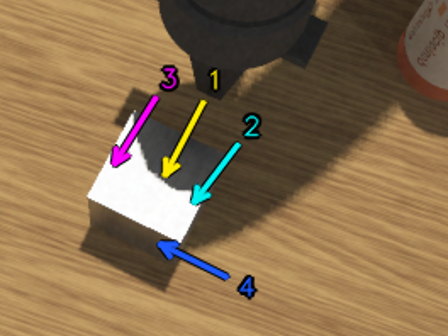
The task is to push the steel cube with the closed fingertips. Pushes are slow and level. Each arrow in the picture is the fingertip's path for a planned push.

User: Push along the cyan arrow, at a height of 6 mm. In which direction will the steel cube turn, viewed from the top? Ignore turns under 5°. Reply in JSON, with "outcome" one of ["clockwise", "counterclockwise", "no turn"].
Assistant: {"outcome": "clockwise"}
